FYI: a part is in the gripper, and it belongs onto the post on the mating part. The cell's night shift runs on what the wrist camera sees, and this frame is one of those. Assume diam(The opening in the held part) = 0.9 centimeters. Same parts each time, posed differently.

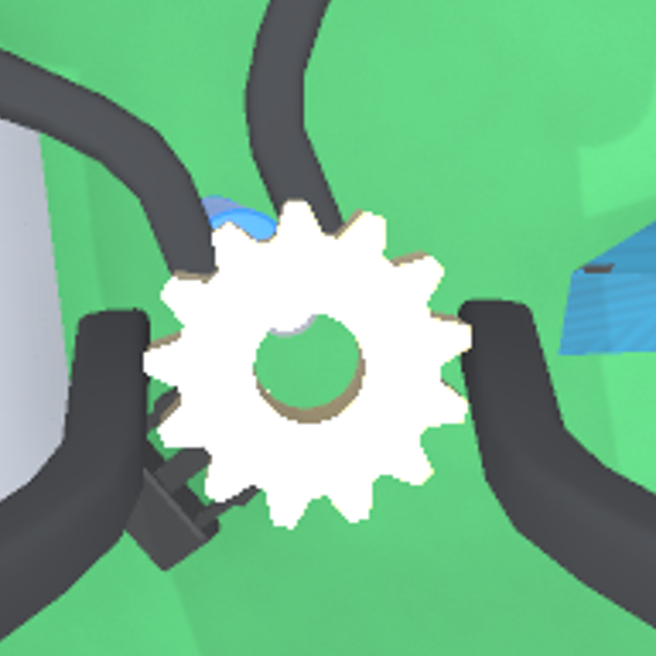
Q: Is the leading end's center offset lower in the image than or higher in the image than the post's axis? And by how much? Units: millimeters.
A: 3.0 mm lower
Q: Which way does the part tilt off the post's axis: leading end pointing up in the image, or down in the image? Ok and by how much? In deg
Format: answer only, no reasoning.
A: 0 degrees
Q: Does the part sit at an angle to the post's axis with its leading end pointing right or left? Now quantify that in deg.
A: 4 degrees right
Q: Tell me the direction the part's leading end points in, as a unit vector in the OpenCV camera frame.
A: [-0.02, -0.20, 0.98]

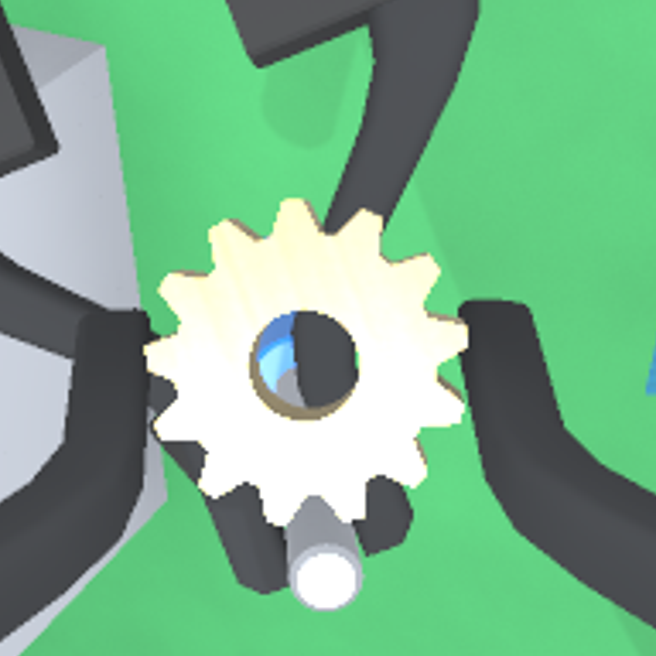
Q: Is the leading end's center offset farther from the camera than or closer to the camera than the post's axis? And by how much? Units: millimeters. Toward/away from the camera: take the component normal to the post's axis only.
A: 22.3 mm closer
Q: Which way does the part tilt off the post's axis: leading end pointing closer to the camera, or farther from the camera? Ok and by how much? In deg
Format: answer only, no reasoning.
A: 11 degrees farther
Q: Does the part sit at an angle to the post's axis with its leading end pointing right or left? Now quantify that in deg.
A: 5 degrees right
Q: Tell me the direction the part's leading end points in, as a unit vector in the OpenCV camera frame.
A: [0.09, -0.17, 0.98]

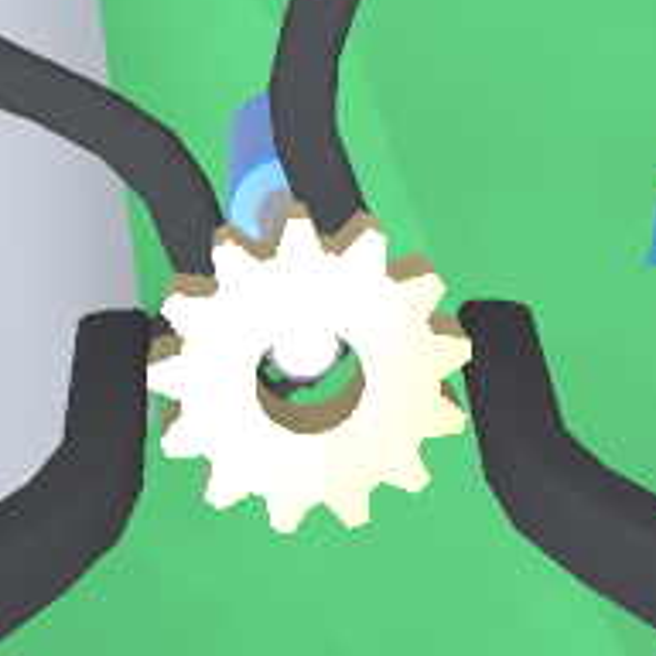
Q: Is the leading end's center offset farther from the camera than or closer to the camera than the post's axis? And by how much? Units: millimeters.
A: 0.8 mm farther
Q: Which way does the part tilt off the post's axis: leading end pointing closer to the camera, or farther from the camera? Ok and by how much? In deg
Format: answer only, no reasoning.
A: 0 degrees
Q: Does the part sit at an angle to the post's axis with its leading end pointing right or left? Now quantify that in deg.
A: 0 degrees
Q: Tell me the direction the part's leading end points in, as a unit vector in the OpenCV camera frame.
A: [-0.02, -0.34, 0.94]

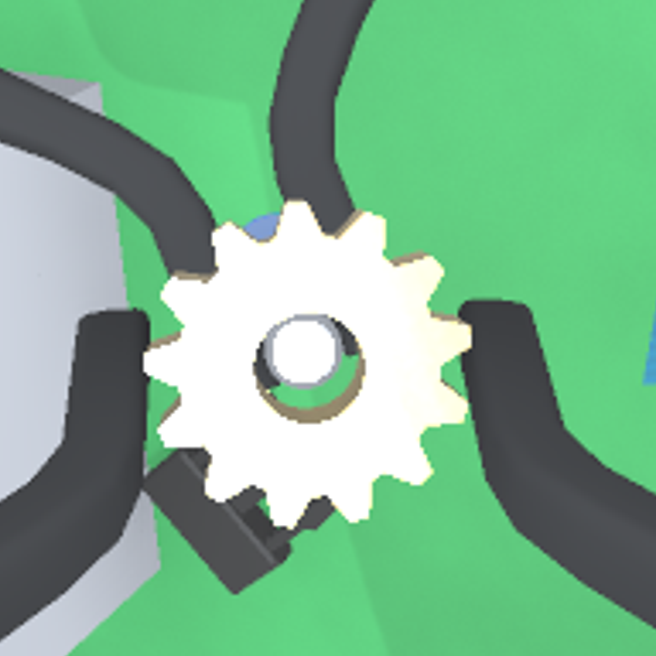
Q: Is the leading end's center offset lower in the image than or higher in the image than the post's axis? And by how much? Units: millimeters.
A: 0.0 mm
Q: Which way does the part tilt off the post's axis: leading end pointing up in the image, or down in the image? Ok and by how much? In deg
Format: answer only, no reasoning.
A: 0 degrees
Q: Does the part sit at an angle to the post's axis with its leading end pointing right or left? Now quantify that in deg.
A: 0 degrees
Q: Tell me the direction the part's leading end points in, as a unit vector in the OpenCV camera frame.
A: [-0.02, -0.20, 0.98]

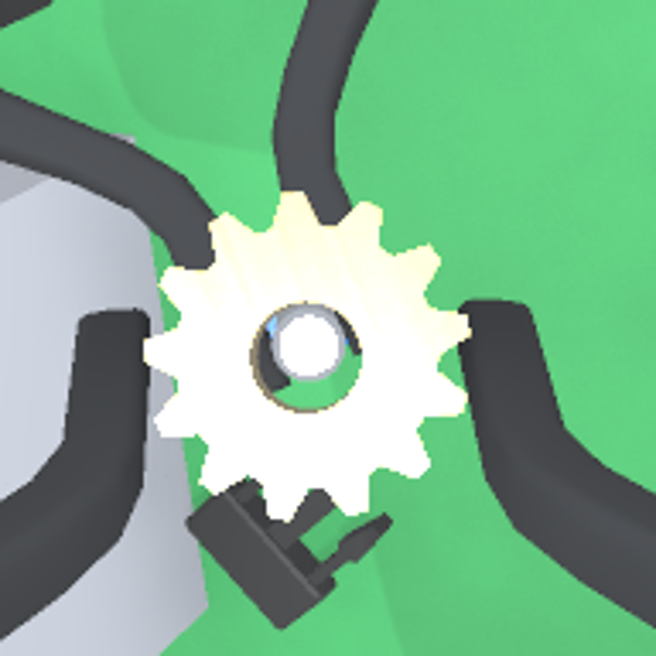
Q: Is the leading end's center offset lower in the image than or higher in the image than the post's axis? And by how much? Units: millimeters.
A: 0.0 mm
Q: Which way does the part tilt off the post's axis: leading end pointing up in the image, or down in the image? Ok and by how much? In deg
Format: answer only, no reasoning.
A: 4 degrees down
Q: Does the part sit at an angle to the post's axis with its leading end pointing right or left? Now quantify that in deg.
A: 3 degrees right
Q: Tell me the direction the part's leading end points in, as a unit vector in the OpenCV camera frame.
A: [0.07, -0.09, 0.99]

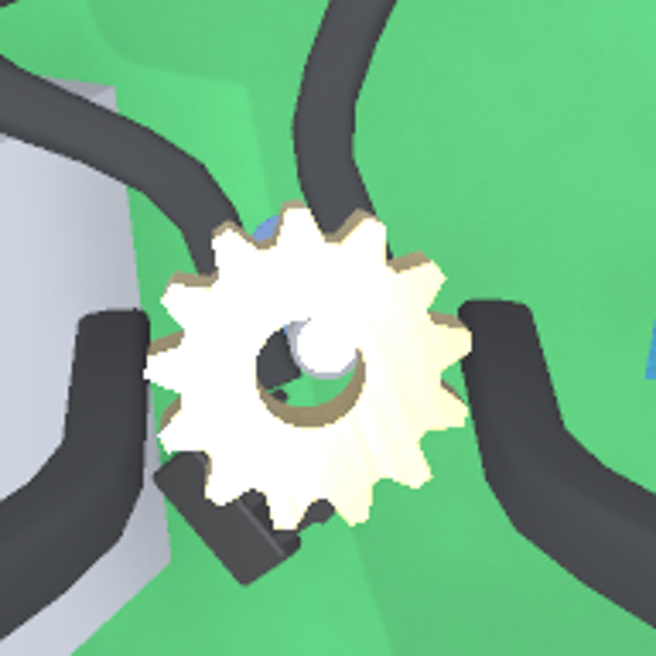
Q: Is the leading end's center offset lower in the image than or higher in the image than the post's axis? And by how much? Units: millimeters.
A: 0.3 mm higher
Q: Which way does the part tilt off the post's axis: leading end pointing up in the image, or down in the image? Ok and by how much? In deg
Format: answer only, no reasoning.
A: 3 degrees up
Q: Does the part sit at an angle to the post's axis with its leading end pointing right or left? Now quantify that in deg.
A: 1 degree left
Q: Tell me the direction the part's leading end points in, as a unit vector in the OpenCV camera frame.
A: [-0.03, -0.25, 0.97]

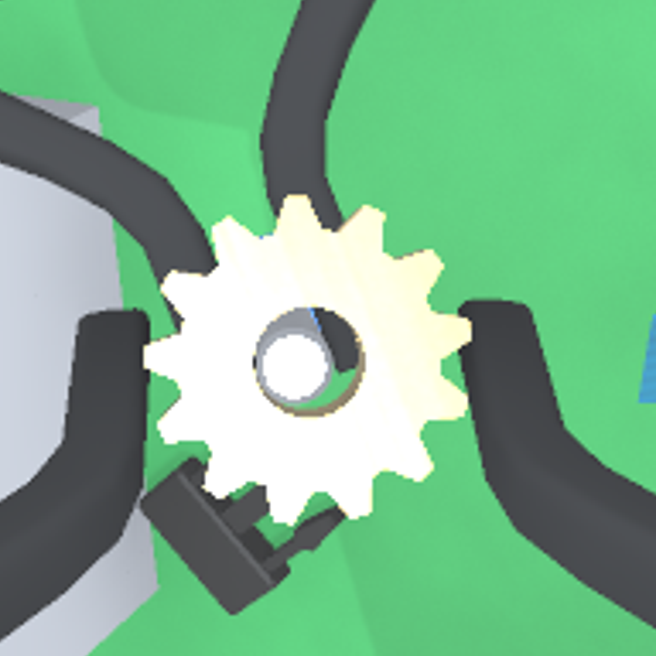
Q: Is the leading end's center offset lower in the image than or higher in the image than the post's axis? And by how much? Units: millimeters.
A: 1.4 mm higher
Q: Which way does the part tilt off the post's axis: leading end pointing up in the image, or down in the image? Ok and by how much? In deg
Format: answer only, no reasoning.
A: 3 degrees down
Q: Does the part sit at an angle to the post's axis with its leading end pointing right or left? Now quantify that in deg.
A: 0 degrees
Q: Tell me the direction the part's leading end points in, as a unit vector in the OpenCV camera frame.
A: [-0.01, -0.13, 0.99]

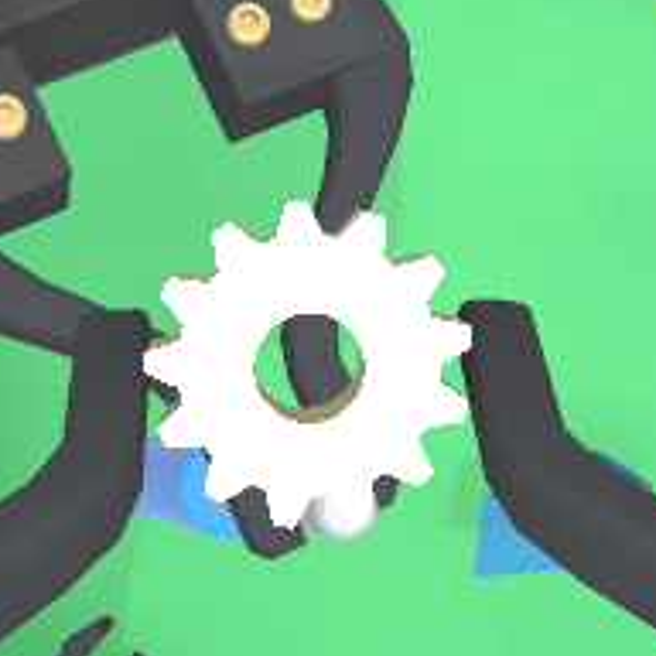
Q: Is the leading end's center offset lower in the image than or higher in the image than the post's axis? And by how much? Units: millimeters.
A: 14.6 mm higher
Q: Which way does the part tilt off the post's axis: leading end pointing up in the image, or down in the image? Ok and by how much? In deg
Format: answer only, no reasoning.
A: 10 degrees up
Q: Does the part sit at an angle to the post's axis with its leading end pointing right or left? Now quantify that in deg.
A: 12 degrees right
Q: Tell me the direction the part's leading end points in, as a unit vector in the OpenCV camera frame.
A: [-0.02, -0.20, 0.98]
